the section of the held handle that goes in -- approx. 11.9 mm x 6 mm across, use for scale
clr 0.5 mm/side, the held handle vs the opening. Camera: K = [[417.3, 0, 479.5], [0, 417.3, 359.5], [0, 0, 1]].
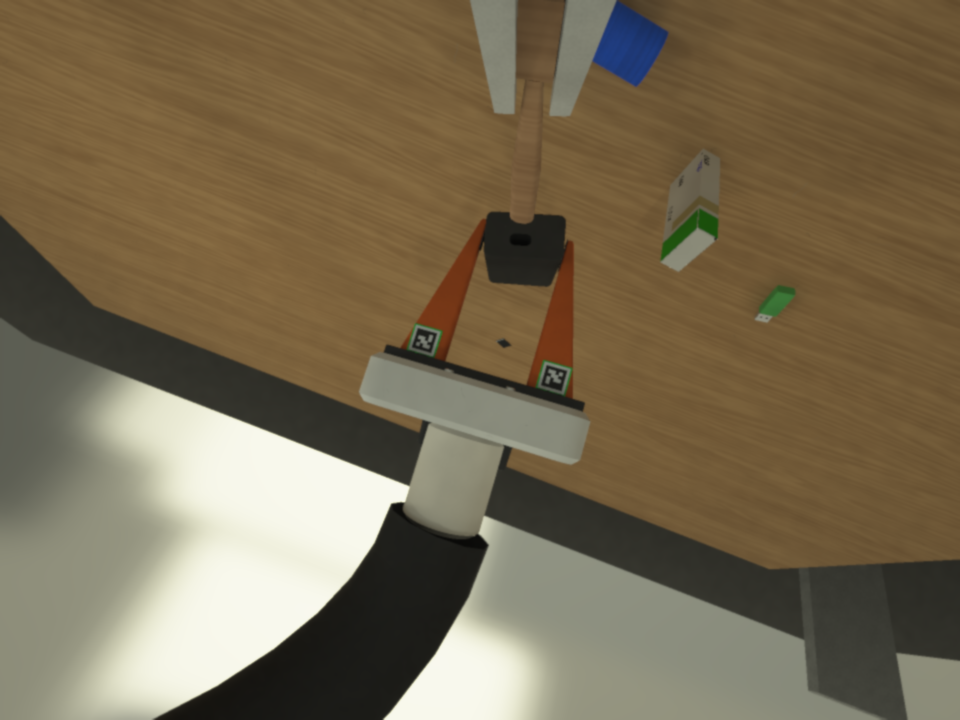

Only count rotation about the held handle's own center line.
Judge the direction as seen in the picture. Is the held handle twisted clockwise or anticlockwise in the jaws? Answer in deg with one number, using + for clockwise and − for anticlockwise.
6.4
